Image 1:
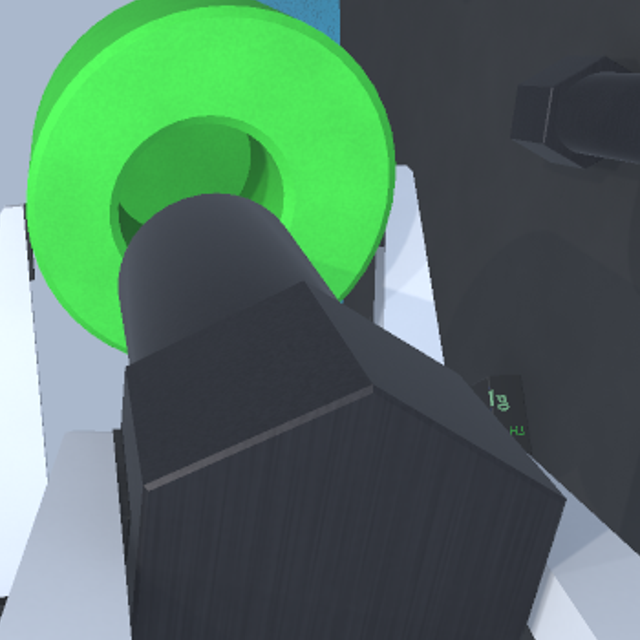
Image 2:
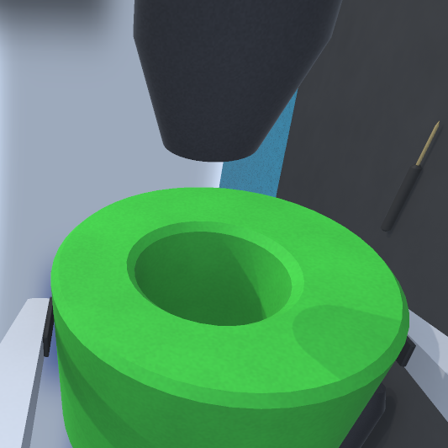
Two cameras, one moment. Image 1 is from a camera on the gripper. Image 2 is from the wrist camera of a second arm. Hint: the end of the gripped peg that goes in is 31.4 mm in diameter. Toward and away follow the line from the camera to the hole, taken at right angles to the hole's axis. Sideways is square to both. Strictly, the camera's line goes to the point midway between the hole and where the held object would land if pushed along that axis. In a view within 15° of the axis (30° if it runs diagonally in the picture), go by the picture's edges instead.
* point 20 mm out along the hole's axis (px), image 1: [214, 235]
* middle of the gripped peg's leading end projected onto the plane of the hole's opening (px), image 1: [177, 208]
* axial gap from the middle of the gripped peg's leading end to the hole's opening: 29.8 mm
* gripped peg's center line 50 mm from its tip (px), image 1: [235, 350]
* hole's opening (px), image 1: [201, 209]
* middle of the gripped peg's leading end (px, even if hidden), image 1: [194, 249]
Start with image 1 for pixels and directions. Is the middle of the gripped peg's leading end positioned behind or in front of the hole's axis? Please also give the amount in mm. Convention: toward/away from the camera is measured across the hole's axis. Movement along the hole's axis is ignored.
in front, 2.5 mm
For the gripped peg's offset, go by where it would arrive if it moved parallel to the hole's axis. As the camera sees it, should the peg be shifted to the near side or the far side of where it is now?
the far side
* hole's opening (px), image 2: [211, 266]
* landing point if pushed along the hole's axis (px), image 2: [189, 264]
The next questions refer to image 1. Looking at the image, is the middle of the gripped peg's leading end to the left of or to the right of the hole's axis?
left
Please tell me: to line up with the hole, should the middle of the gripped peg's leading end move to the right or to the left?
right
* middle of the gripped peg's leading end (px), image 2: [209, 141]
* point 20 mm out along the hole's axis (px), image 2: [227, 189]
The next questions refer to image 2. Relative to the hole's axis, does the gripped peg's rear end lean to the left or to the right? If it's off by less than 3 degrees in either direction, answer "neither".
neither
